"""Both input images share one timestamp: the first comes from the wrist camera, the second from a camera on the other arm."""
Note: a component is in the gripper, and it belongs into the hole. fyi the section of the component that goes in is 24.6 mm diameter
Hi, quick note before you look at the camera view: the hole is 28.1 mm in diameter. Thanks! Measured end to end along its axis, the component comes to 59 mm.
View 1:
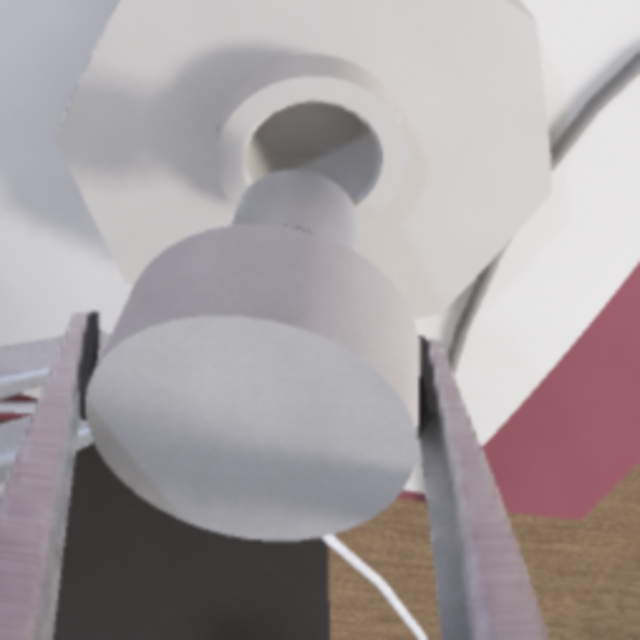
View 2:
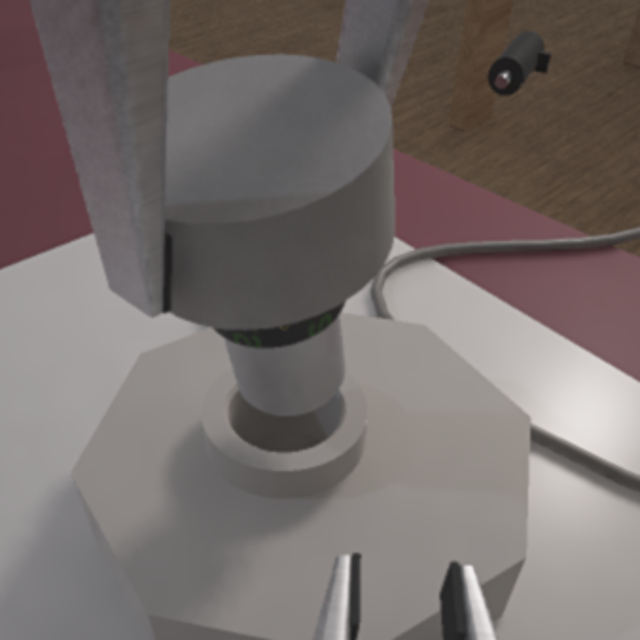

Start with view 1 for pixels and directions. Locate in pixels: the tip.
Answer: (297, 220)
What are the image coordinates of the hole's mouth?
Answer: (312, 162)
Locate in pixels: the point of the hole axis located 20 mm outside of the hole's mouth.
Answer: (316, 219)
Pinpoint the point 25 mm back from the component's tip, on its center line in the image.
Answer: (280, 299)
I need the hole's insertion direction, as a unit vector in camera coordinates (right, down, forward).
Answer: [0.09, -0.60, 0.80]
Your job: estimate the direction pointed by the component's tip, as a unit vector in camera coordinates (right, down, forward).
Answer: [0.24, -0.54, 0.81]
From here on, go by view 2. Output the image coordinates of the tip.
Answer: (291, 375)
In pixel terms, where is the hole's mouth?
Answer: (285, 407)
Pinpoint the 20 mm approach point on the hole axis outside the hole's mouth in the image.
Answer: (283, 343)
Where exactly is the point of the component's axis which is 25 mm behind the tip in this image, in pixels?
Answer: (274, 290)
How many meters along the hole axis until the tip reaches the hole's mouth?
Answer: 0.0150 m
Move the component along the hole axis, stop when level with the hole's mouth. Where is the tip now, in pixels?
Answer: (292, 421)
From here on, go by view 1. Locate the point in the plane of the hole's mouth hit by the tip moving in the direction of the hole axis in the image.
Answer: (295, 178)
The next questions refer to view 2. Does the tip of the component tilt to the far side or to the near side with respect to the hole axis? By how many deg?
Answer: 5° to the far side
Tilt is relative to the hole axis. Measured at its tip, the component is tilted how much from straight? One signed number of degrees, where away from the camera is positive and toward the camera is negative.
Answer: +5°
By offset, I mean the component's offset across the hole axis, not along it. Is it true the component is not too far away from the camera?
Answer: Yes
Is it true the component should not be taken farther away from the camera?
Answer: No
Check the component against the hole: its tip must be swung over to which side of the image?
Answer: Left
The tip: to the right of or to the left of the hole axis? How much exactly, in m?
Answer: 0.0018 m right
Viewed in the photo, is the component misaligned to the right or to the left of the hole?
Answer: Right
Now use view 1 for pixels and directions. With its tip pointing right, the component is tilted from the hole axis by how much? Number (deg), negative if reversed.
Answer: 8
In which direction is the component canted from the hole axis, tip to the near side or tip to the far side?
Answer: Far side
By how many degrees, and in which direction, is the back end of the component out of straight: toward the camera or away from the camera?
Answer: 4°, toward the camera
